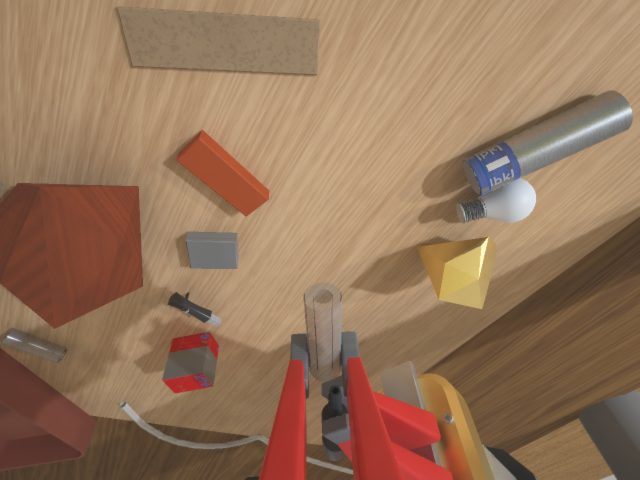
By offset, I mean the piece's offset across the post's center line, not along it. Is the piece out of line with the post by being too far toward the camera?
No
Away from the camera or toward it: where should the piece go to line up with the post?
Toward it
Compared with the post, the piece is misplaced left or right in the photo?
Left
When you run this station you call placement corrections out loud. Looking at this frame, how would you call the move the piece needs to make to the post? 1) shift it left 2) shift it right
2
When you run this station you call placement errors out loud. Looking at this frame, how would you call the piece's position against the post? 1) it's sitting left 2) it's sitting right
1
